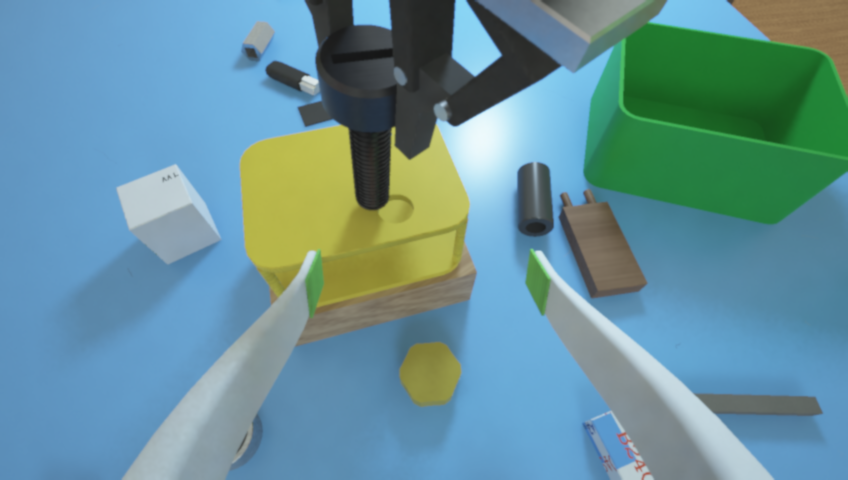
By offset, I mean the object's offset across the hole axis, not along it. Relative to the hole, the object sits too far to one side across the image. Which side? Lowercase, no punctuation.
left

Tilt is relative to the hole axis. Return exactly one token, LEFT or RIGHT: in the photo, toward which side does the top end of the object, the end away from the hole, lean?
RIGHT

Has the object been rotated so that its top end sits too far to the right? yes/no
yes

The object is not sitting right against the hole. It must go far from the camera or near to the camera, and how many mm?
Near to the camera, by 5 mm.

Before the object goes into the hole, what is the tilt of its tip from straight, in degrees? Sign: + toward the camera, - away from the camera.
-6°

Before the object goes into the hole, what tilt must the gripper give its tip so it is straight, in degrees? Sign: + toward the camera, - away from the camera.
+6°

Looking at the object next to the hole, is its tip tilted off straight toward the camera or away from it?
Its tip is tilted off away from the camera.
